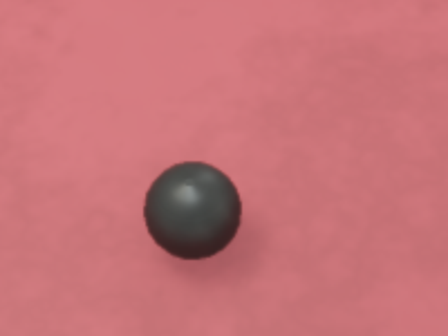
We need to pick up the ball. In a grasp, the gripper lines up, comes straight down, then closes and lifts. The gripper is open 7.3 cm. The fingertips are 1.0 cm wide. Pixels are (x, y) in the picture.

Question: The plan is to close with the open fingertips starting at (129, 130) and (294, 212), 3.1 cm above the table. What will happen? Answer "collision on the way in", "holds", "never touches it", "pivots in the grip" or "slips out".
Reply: slips out
